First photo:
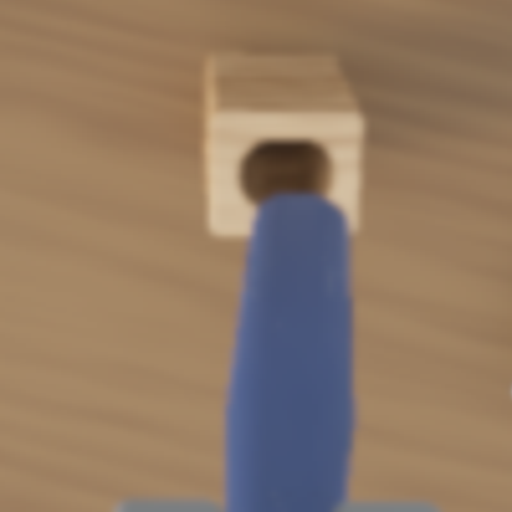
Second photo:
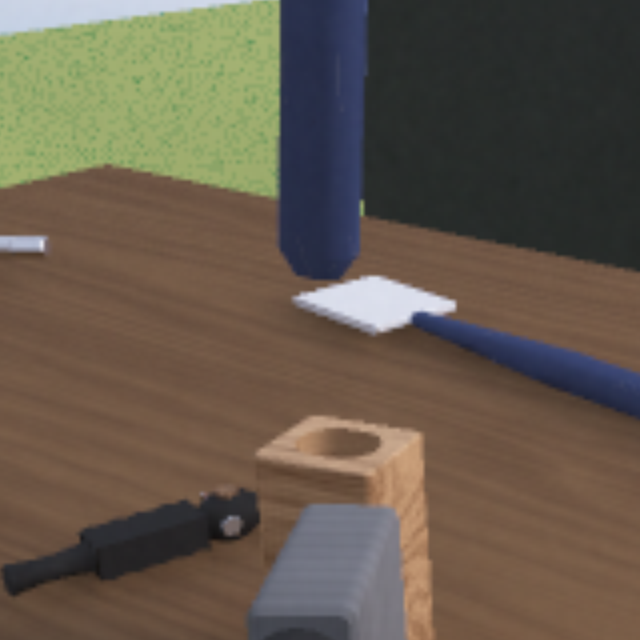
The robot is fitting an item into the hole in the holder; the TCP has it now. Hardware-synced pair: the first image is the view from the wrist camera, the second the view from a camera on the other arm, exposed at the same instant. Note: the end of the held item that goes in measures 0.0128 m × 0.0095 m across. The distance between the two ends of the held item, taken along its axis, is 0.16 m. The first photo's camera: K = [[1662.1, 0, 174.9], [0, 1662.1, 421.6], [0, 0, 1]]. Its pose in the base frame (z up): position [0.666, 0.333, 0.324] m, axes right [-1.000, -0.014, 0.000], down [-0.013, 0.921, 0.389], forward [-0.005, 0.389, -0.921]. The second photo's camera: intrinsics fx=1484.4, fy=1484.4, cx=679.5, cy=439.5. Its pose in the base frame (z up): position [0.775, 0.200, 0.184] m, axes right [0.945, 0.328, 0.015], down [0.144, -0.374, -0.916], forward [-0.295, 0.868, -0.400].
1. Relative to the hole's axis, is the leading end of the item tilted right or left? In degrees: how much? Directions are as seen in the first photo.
right, 4.9°
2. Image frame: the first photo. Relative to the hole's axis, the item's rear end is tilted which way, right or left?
left
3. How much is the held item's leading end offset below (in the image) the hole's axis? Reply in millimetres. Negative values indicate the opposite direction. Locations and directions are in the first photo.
-1.7
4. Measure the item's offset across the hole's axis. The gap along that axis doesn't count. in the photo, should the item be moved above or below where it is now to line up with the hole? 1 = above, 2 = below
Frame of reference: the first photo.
2
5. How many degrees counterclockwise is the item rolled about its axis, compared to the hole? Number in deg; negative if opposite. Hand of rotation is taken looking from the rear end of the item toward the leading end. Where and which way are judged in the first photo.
0.0
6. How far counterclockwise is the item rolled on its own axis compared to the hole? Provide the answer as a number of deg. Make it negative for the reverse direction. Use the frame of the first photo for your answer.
0.0
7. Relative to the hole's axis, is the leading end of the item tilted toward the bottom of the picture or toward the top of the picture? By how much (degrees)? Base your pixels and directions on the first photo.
up, 3.0°
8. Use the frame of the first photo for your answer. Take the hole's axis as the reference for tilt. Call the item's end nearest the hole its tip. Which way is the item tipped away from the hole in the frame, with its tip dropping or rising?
rising
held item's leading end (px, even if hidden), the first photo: (300, 220)
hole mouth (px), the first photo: (286, 175)
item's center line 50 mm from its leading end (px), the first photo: (292, 378)
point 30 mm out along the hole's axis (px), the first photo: (300, 233)
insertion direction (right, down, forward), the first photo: [0.00, -0.39, 0.92]
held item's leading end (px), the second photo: (318, 274)
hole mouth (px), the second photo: (338, 443)
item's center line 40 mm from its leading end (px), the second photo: (323, 11)
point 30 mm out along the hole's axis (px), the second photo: (323, 268)
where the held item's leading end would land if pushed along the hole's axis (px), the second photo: (333, 446)
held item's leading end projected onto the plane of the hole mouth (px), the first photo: (286, 164)
